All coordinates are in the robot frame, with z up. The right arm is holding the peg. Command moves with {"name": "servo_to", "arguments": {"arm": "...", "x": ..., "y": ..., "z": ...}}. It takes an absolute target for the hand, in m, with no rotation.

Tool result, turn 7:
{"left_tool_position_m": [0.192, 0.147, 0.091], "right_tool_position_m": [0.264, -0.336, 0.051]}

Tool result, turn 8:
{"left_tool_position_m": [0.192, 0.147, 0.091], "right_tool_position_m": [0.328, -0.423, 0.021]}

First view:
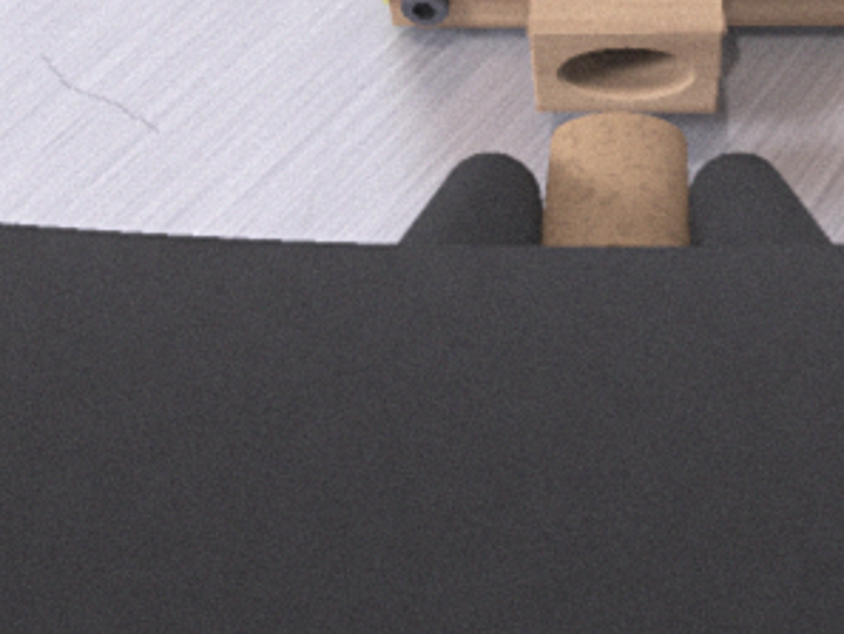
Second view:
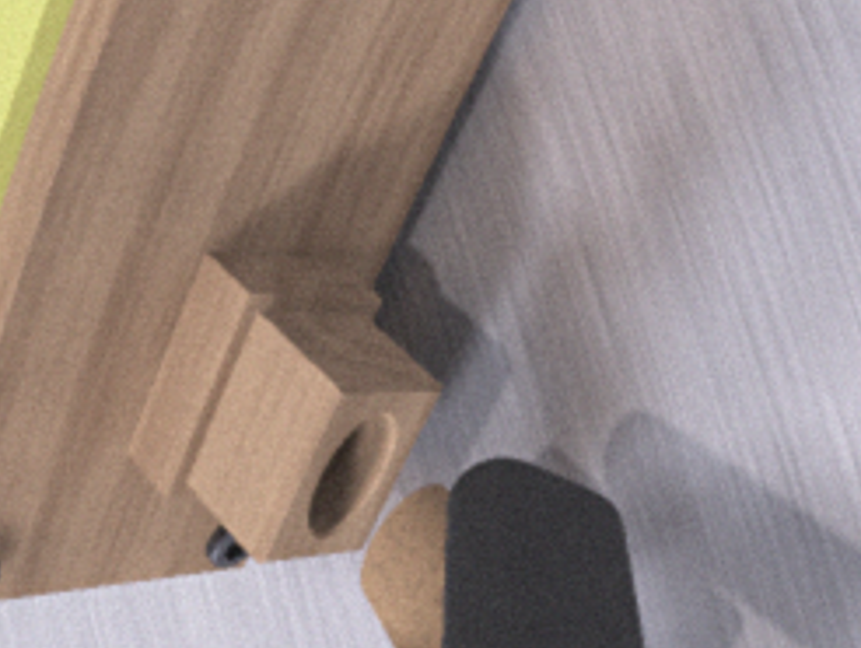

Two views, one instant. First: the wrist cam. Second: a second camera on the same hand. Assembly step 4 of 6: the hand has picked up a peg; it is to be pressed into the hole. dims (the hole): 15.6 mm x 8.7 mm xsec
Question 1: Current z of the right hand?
0.021
